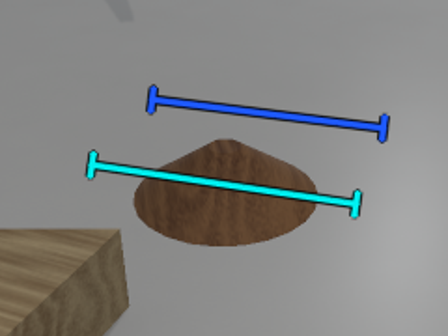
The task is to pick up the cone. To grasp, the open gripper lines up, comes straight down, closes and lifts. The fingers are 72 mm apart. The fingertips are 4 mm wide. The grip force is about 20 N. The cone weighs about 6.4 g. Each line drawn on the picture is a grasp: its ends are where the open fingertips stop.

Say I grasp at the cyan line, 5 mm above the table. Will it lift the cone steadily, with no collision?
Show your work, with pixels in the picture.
Open fingertips: [91, 164] and [356, 204]
Way in: clear.
The fingers overlap it by 9 mm from their tips.
They meet a corner or a slope.
That's too steep for friction to hold.
Answer: No.
